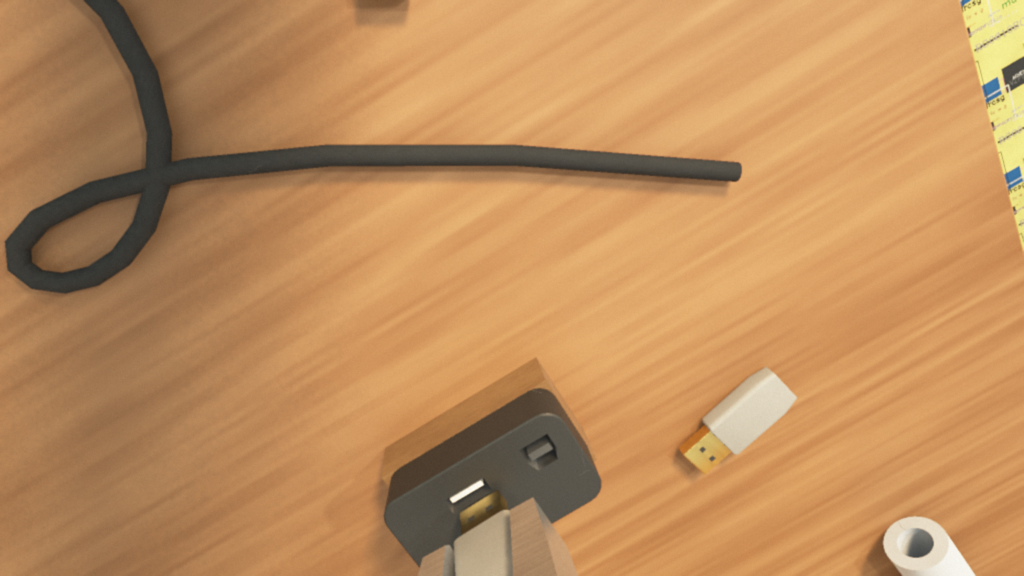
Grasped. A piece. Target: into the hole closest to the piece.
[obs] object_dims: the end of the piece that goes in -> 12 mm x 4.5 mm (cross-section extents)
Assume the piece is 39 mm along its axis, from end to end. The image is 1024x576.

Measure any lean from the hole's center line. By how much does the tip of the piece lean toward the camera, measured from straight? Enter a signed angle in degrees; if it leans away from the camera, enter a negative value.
-2°
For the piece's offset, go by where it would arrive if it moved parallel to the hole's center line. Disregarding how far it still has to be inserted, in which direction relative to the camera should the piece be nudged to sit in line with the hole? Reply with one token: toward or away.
toward
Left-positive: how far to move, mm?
3.7 mm
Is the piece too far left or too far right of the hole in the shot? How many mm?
Right, 3.7 mm
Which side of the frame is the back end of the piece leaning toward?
Right
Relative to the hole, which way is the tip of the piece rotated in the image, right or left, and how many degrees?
Left, 3 degrees
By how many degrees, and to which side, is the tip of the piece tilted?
3° to the left
